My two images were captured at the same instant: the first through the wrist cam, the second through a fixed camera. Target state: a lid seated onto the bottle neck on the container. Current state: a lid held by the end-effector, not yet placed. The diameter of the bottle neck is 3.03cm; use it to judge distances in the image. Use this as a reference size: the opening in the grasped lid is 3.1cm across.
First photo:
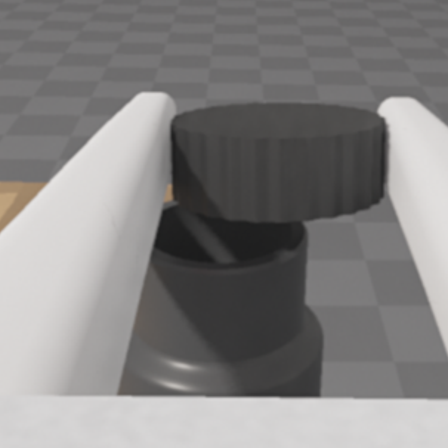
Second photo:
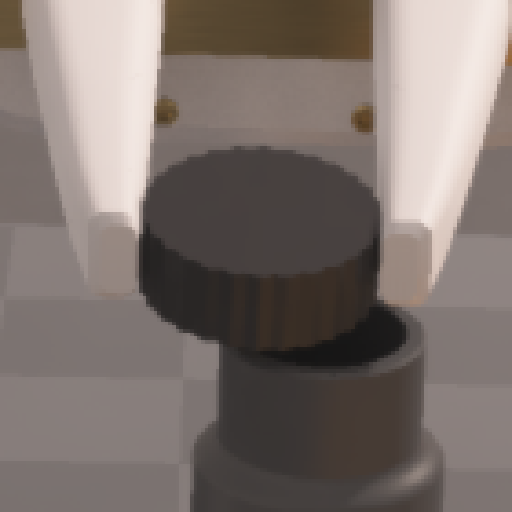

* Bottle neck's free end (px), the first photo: [218, 228]
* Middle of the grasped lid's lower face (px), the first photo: [278, 192]
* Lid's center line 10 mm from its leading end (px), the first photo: [277, 133]
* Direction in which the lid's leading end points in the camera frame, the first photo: [0.01, 0.98, 0.22]
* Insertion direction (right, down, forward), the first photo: [-0.03, 0.93, 0.37]
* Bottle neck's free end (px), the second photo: [323, 330]
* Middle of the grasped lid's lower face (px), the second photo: [257, 282]
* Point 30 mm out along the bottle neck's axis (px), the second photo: [330, 140]
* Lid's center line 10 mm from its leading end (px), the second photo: [261, 224]
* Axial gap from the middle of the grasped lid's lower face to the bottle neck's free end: 7.0 mm
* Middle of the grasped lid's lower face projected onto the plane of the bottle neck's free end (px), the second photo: [256, 326]
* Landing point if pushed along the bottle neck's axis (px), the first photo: [276, 231]
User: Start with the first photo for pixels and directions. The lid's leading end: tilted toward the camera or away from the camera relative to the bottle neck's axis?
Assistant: Toward
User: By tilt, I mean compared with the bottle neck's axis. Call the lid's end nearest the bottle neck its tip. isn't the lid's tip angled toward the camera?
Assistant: yes
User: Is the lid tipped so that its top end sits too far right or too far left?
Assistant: left
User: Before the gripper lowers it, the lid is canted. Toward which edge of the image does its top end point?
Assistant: Left
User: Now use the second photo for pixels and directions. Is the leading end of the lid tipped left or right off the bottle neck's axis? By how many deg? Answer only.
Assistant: Left, 2°
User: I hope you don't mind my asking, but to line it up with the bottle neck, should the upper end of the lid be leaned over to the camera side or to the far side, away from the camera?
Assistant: Far side
